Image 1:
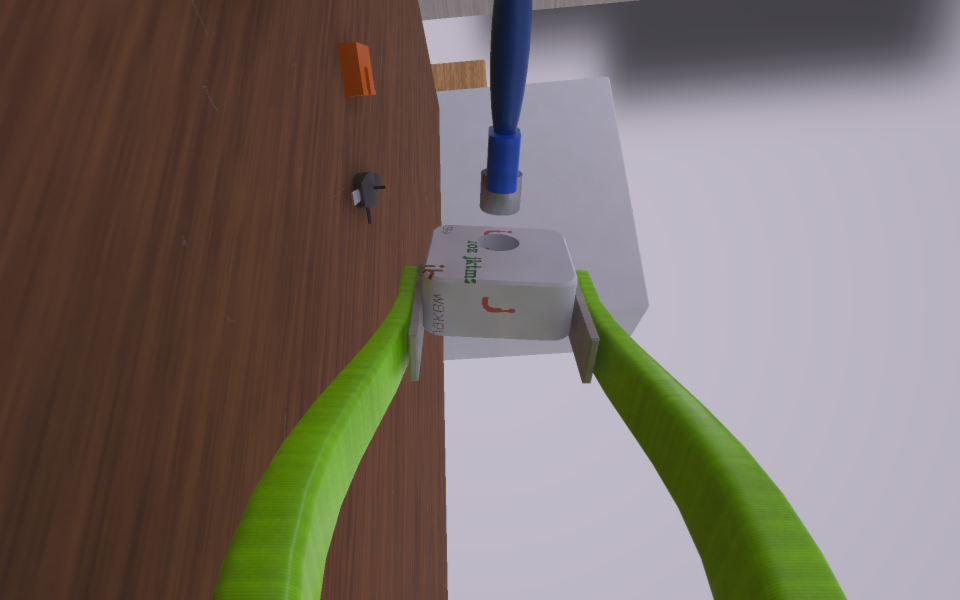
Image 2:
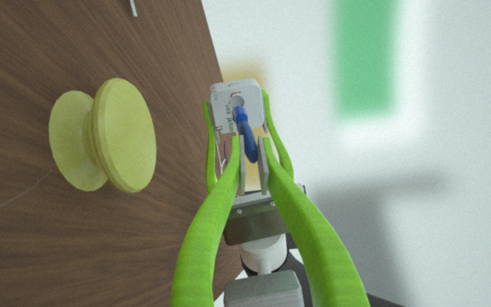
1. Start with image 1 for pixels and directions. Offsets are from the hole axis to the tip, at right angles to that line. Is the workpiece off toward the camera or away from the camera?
toward the camera
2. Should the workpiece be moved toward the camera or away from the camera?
away from the camera
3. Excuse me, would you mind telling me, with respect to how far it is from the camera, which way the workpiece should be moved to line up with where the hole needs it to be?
Farther from the camera
